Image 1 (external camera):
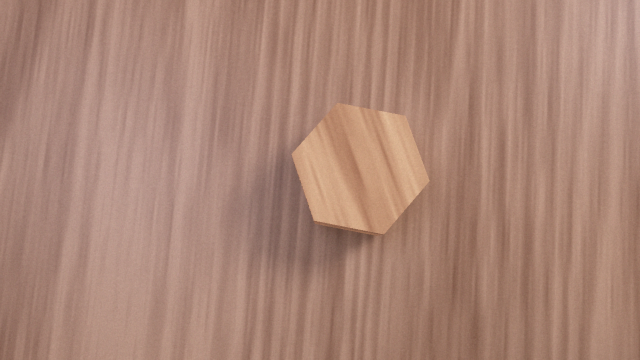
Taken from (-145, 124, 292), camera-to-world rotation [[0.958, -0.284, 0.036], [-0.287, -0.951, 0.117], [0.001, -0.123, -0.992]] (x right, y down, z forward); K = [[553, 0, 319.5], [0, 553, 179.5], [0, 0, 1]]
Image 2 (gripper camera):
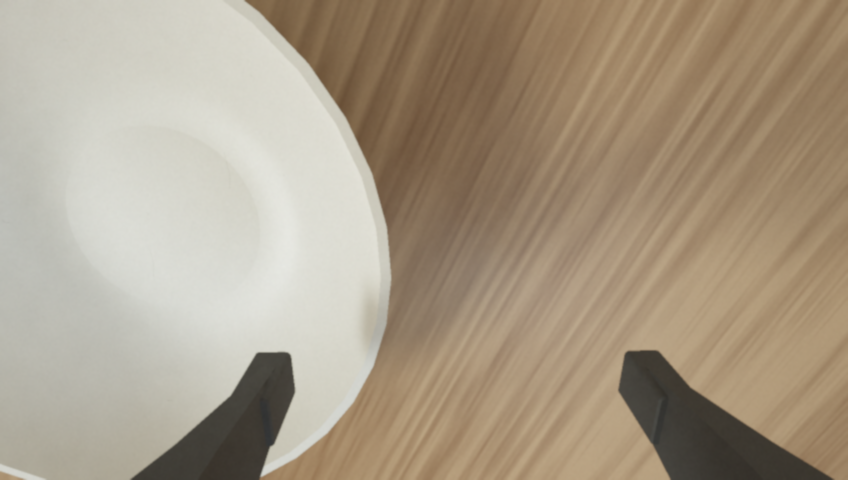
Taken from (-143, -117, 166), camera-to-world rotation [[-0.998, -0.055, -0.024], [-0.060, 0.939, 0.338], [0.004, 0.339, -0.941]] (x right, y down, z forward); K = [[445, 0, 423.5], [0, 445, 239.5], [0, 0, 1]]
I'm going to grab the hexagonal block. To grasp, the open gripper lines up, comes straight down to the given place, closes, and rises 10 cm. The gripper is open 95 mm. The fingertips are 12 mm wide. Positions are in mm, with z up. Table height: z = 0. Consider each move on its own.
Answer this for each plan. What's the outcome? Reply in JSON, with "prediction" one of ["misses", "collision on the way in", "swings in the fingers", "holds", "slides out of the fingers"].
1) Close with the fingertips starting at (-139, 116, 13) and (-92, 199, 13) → {"prediction": "holds"}
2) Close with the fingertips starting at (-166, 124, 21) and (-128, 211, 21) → {"prediction": "slides out of the fingers"}
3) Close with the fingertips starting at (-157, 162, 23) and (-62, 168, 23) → {"prediction": "holds"}
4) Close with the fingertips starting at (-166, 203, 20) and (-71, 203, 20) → {"prediction": "misses"}
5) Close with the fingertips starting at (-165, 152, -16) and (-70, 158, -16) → {"prediction": "collision on the way in"}
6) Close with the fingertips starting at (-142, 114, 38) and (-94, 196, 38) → {"prediction": "misses"}
